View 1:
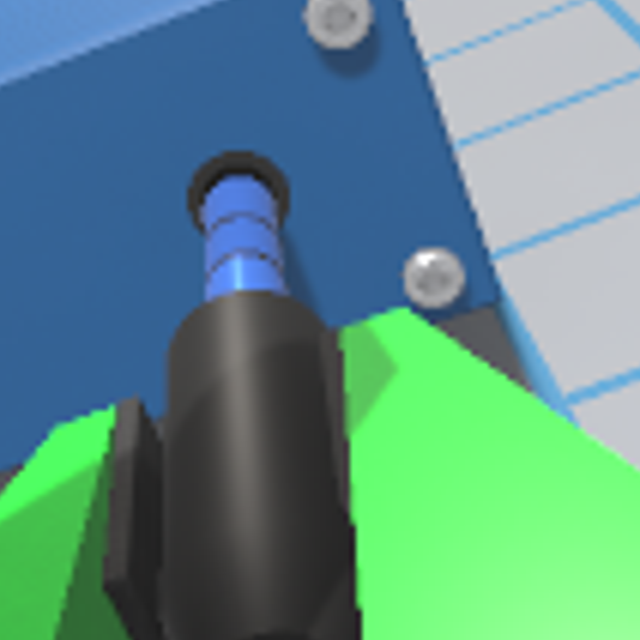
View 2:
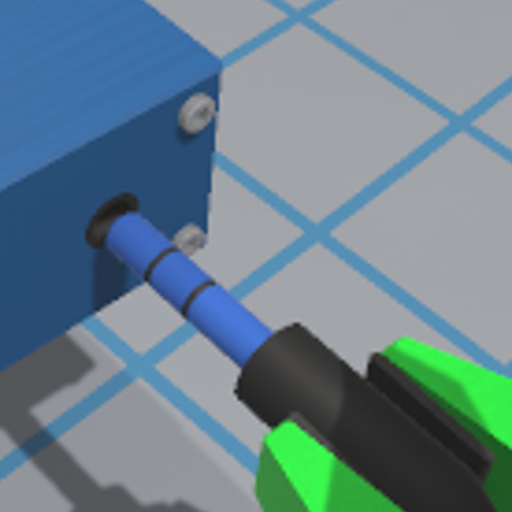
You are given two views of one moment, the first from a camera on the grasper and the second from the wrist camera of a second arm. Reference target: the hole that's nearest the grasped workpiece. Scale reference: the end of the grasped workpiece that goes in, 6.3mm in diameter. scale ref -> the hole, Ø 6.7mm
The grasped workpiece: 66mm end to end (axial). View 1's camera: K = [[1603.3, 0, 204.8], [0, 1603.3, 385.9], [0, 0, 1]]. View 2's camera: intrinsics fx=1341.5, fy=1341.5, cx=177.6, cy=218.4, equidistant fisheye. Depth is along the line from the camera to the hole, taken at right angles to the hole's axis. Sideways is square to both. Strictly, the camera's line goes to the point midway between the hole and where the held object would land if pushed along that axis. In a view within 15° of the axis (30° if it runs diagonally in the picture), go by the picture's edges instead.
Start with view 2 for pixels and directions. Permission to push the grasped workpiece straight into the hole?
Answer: Yes. It's lined up and straight, so push it straight in.
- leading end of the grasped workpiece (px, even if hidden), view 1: [238, 206]
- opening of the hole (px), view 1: [238, 199]
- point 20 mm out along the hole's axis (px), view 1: [243, 300]
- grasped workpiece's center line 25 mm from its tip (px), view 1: [249, 335]
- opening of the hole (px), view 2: [112, 220]
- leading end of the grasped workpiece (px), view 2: [119, 227]
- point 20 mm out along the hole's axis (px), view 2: [207, 309]
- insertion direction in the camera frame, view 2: [-0.65, -0.58, 0.49]
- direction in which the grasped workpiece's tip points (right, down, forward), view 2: [-0.66, -0.57, 0.49]
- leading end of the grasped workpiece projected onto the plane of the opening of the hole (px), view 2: [112, 220]
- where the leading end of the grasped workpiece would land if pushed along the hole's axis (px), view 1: [238, 199]

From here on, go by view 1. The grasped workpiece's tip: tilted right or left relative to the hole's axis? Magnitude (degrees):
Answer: 1° left
